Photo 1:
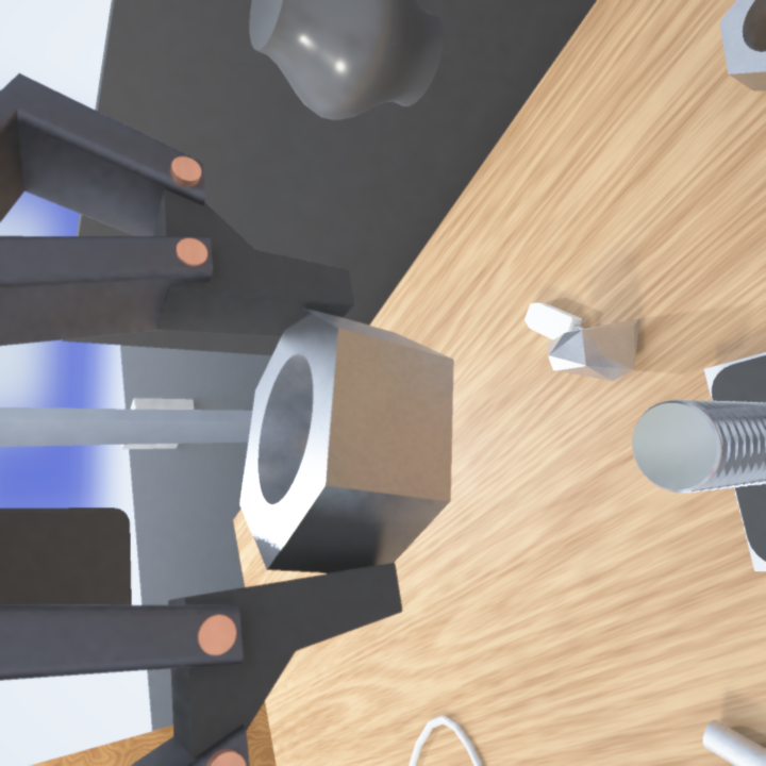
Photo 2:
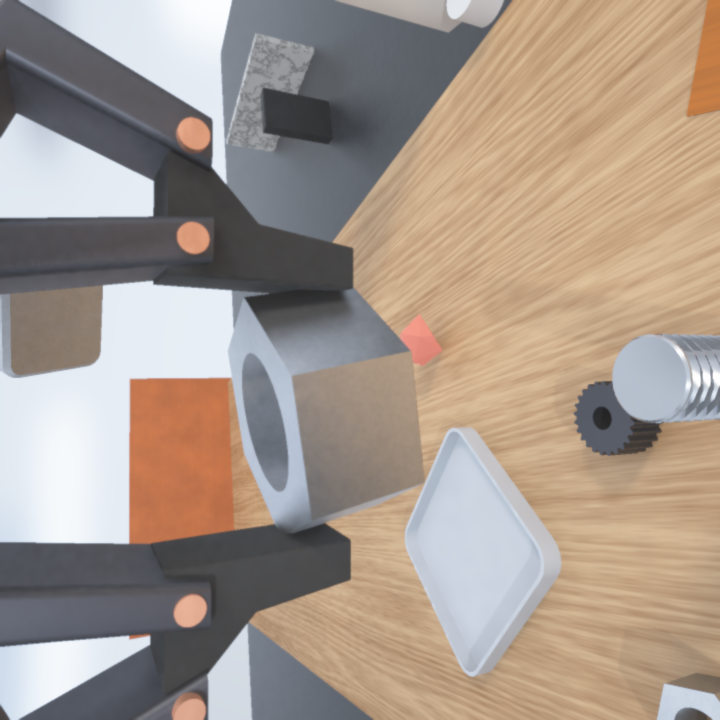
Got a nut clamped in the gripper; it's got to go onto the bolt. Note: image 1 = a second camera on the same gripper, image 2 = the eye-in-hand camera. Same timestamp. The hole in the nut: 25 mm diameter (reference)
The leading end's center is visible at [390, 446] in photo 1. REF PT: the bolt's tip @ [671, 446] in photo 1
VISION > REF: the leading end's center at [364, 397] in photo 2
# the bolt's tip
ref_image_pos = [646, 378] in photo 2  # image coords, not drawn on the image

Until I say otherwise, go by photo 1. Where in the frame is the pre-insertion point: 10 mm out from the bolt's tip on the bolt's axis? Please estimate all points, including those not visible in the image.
[648, 447]

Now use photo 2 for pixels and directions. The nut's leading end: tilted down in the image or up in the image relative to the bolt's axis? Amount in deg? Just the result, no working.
Up, 10.9 deg

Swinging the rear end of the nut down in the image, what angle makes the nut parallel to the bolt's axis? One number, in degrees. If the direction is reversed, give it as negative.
-10.9

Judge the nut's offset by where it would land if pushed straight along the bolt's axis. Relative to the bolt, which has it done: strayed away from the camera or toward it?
toward

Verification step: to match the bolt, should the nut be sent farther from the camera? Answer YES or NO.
YES

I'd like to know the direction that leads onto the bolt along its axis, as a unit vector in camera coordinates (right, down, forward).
[0.92, 0.00, 0.40]

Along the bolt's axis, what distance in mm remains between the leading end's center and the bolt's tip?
82 mm

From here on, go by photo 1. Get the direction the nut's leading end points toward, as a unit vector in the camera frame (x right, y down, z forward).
[0.87, 0.20, 0.45]

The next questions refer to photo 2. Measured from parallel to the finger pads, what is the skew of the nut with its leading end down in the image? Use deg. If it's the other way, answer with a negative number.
-10.9

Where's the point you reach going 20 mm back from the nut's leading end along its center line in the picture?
[265, 421]

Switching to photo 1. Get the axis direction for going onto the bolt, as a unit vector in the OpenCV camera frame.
[0.83, 0.04, 0.55]

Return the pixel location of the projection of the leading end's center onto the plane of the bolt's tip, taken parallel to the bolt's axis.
[653, 439]

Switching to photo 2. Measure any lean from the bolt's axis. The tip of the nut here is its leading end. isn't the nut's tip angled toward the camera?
no

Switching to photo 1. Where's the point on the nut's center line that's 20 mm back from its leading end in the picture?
[285, 428]

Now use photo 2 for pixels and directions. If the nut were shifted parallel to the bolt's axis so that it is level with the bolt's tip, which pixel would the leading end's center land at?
[661, 390]

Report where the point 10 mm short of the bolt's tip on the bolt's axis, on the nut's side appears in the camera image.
[619, 378]
